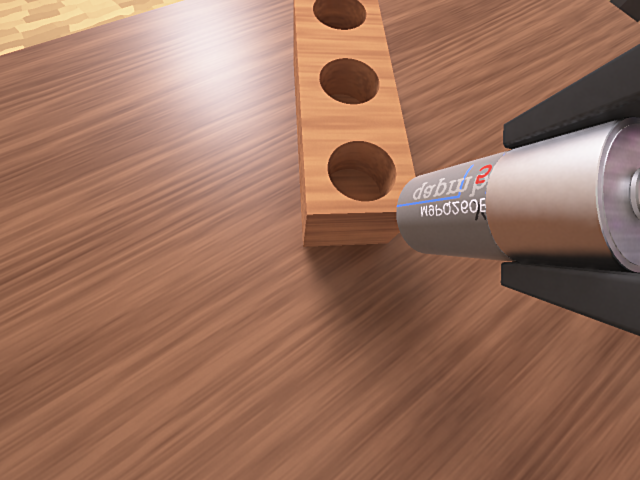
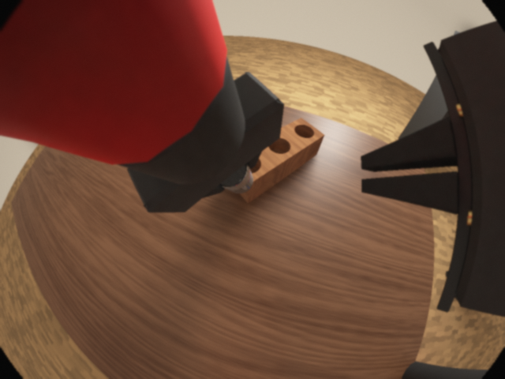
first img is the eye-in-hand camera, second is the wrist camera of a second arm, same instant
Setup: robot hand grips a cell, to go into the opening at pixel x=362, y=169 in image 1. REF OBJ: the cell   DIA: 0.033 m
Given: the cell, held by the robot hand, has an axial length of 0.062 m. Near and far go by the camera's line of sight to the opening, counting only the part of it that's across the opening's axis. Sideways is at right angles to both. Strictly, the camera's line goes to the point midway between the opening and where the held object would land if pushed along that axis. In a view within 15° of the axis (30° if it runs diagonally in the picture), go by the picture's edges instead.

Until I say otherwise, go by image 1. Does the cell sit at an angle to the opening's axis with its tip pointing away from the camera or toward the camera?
Away
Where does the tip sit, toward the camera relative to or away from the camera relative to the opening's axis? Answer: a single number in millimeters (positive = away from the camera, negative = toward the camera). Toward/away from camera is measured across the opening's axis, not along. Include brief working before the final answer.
Image 1: tip at (428, 214), opening at (362, 169)
Image 2: tip at (239, 180), opening at (248, 163)
Let g be the gap along the axis, d the offset away from image 1's camera, and s the offset to the right in image 1
s ≈ 35.6 mm
In image 1 it looks -6.4 mm out along the axis: 0.58 g + 0.8 d - 0.18 s = -6.4
In image 2 it looks -11.4 mm across the axis (right is positive): 1.0 d - 0.06 s = -11.4
Solving: g = 12.8 mm, d = -9.3 mm
Answer: -9.3
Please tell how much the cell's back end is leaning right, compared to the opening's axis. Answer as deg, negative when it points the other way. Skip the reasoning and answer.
24
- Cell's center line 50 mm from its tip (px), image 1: (577, 200)
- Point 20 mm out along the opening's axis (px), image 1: (373, 143)
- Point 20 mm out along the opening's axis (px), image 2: (248, 154)
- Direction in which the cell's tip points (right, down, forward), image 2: [0.09, 0.11, 0.99]
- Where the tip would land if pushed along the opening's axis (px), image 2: (240, 185)
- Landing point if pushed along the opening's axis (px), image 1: (415, 225)
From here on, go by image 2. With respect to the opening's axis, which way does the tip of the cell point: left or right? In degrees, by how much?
Right, 7°
